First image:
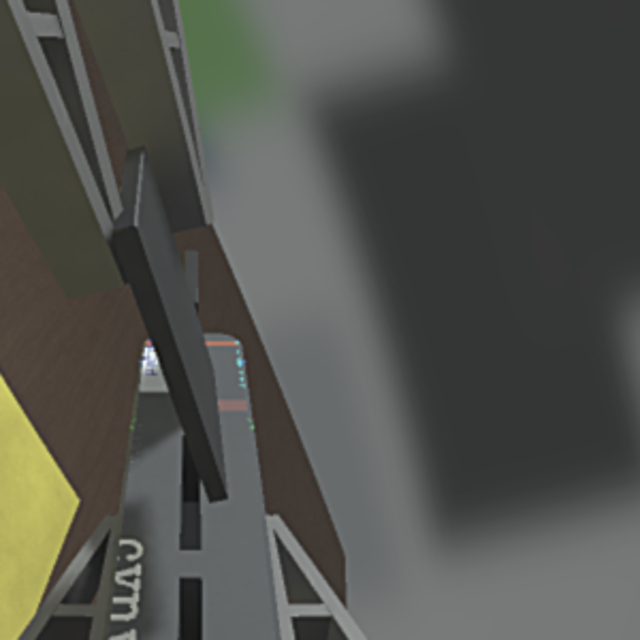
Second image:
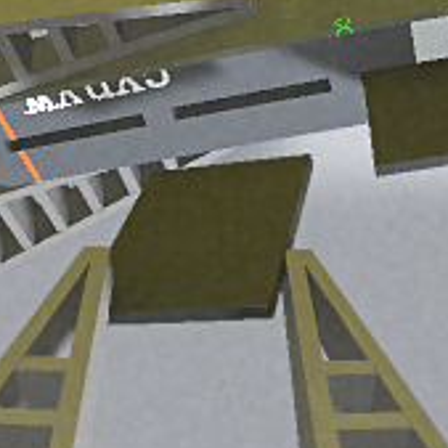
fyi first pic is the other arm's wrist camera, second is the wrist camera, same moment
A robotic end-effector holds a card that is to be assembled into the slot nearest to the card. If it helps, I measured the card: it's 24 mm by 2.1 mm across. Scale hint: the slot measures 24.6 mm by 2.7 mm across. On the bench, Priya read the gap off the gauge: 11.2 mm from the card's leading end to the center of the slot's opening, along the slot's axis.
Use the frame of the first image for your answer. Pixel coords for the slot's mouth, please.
[190, 486]
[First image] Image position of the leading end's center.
[212, 430]
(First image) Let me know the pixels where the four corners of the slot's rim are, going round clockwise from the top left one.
[181, 435], [199, 435], [201, 549], [179, 549]
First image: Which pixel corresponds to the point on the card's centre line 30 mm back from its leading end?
[136, 199]
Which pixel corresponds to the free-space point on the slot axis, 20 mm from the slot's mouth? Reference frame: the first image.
[190, 351]
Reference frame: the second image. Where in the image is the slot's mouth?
[250, 99]
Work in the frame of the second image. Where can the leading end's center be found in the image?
[230, 168]
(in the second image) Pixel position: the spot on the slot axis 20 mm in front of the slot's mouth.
[248, 197]
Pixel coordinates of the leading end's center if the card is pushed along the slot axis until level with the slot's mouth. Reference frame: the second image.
[233, 116]
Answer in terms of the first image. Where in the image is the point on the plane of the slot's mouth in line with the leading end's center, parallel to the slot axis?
[210, 502]
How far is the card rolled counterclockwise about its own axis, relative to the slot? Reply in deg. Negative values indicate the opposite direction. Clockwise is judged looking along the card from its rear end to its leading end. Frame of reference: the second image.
1
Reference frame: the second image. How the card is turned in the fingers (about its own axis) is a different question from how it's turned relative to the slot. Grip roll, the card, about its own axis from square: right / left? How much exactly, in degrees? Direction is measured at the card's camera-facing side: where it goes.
Left, 17°
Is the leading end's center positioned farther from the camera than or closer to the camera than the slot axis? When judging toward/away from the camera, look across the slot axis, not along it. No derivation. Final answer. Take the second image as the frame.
Farther
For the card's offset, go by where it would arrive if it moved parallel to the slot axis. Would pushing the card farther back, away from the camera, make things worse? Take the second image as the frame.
Yes
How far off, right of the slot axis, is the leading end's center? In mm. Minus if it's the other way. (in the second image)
-2.5
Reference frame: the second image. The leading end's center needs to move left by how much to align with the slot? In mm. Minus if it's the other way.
-2.5
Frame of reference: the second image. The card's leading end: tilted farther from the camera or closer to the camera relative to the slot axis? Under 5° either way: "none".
Farther
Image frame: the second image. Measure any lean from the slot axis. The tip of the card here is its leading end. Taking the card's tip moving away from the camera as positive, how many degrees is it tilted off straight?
13°
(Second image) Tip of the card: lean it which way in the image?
Left
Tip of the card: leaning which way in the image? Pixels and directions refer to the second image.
Right
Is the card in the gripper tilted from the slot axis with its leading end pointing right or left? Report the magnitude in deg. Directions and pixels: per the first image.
Right, 15°
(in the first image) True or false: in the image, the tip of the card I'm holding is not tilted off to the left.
True
